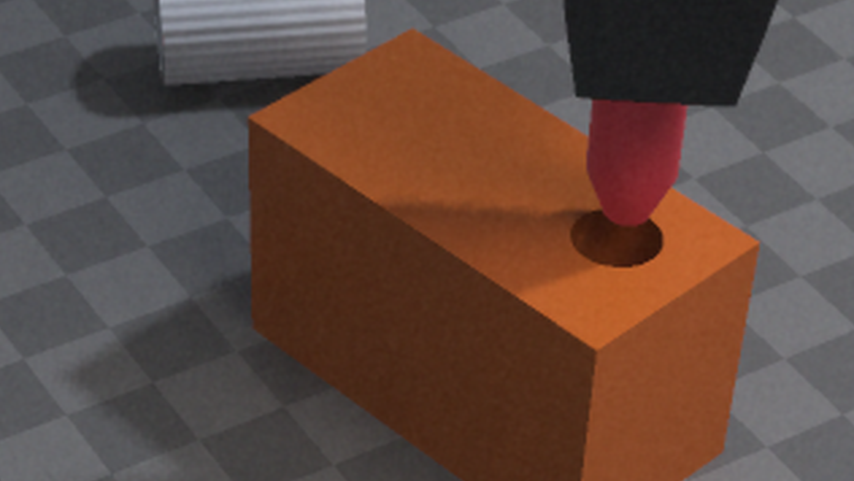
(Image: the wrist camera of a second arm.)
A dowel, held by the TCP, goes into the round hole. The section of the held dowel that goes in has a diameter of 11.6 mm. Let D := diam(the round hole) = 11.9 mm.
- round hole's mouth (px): (617, 237)
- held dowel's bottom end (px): (627, 210)
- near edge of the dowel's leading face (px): (625, 225)
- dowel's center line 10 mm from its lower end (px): (634, 147)
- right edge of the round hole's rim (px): (663, 242)
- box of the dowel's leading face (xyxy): [603, 194, 650, 226]
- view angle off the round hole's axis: 51.8°
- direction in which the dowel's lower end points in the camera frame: [-0.02, 0.61, 0.79]
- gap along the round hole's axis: 2.0 mm
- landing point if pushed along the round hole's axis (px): (625, 222)
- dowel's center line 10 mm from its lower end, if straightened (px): (635, 144)

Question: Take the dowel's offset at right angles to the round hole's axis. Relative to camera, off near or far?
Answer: Far

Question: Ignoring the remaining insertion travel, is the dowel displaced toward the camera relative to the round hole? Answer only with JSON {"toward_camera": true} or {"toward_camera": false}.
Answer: {"toward_camera": false}

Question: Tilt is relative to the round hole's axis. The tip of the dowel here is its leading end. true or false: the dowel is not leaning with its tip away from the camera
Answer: false

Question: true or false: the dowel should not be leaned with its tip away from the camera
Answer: true

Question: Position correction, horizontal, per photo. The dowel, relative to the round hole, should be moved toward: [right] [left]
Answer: Left

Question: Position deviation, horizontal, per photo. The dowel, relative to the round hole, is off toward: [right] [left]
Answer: Right
